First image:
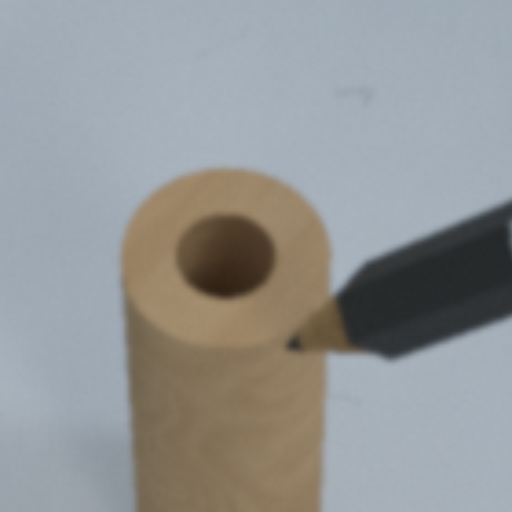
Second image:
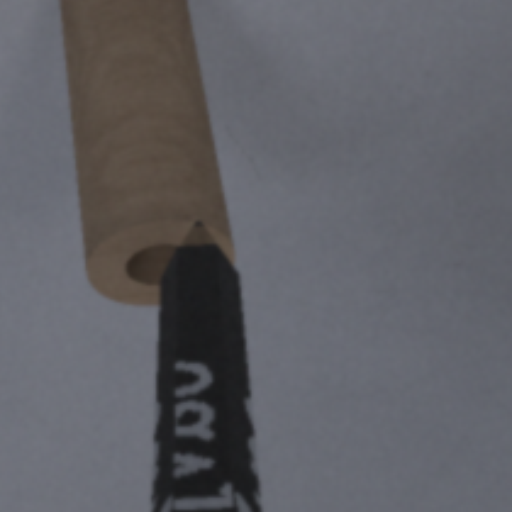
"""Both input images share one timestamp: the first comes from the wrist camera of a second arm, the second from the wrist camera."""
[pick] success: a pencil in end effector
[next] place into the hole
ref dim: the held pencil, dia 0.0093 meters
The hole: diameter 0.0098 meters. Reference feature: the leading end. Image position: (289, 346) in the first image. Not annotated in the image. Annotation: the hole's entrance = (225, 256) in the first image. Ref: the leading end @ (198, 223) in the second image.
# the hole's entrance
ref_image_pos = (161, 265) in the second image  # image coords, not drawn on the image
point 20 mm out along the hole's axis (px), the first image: (224, 141)
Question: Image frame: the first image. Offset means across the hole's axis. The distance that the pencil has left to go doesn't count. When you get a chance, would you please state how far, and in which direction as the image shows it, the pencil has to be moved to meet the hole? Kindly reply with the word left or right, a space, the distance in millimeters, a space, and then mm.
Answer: left 6.1 mm
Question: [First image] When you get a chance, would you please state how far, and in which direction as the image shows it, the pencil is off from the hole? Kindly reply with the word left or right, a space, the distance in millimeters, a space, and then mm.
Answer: right 6.1 mm
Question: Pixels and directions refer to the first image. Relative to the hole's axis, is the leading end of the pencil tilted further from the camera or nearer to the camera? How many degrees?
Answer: further, 17°
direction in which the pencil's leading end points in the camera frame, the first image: [-0.44, 0.25, 0.86]
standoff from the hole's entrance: 2.3 mm
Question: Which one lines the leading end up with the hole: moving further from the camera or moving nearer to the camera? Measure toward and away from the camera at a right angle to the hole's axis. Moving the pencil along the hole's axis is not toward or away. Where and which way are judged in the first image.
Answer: further
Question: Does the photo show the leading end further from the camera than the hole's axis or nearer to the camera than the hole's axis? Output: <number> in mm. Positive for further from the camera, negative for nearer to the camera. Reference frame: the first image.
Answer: -11.3
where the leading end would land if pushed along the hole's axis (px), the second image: (196, 209)
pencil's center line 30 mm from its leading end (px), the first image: (460, 279)
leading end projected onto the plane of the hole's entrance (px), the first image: (289, 358)
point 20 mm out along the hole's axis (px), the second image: (179, 397)
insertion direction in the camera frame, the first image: [0.04, 0.55, 0.83]
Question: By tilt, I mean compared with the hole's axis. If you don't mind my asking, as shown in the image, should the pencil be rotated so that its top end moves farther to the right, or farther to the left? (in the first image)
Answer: Its top end should move 29° farther to the left.
